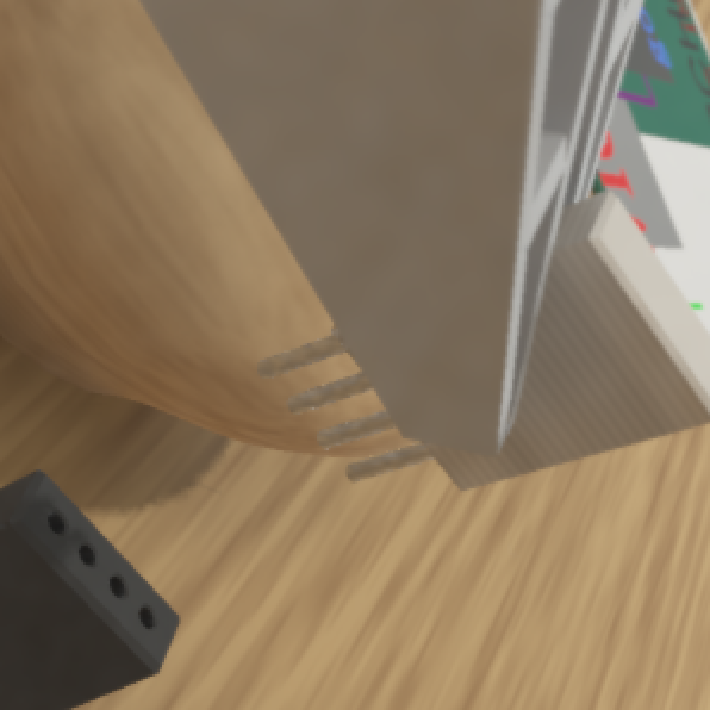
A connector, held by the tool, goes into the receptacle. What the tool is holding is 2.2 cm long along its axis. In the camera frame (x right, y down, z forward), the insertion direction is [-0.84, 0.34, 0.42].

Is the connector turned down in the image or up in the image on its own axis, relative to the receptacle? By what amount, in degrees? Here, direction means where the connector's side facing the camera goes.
Down, 2 deg

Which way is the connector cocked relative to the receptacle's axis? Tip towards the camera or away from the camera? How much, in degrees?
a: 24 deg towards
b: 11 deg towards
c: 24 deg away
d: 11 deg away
d

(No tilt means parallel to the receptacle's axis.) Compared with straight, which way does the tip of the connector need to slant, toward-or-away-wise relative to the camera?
Toward the camera

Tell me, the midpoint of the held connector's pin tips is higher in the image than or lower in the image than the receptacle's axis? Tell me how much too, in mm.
Higher, 2.6 mm

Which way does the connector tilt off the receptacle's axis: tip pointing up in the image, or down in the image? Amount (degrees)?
Up, 5 deg

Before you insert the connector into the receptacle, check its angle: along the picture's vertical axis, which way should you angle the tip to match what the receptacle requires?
Down

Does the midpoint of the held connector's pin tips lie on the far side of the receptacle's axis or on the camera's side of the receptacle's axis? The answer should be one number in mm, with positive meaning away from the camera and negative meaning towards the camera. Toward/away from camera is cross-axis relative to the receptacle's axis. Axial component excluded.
+1.6

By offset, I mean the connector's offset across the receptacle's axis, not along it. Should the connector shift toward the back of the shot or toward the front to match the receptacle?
Toward the front

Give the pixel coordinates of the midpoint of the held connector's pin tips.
[308, 422]

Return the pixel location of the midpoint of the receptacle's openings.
[104, 570]

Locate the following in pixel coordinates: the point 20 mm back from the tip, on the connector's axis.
[626, 319]

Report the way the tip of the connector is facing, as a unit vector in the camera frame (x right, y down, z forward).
[-0.80, 0.21, 0.57]

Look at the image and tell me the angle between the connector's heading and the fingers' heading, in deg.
56 deg

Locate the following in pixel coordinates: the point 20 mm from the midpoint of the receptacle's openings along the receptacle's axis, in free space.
[399, 438]

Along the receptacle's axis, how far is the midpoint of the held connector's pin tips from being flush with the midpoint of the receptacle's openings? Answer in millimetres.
14.7 mm

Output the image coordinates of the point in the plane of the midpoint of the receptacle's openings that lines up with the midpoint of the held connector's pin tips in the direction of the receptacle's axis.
[99, 519]

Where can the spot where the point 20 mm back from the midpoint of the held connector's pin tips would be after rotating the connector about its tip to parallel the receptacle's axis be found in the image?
[641, 267]
